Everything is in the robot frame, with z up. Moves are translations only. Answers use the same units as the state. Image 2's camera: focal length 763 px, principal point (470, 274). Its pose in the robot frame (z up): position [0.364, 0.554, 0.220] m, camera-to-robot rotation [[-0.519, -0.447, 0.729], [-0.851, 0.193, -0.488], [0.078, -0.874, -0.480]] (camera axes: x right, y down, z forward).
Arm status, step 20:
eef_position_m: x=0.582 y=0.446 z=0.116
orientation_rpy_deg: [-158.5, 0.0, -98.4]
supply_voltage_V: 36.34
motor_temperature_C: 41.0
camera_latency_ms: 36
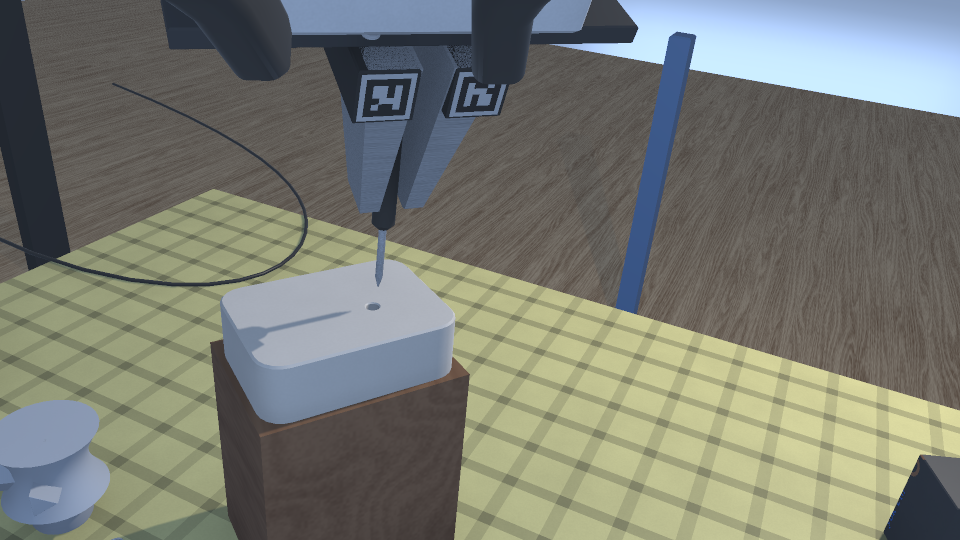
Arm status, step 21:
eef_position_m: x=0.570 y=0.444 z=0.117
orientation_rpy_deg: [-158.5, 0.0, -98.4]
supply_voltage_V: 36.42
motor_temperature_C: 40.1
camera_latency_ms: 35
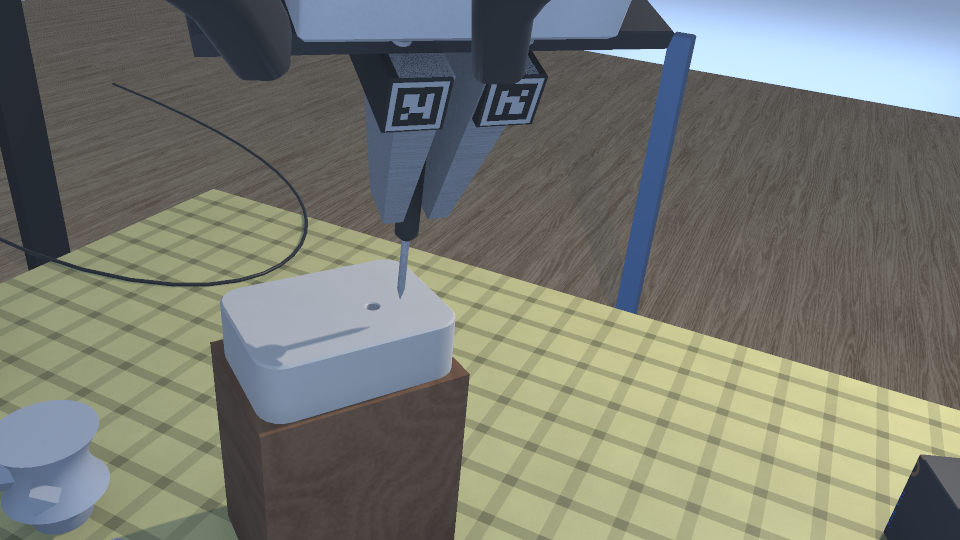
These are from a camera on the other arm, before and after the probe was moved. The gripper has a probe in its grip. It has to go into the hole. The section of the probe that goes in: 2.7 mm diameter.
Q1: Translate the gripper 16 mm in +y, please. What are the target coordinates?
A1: x=0.570 y=0.460 z=0.117
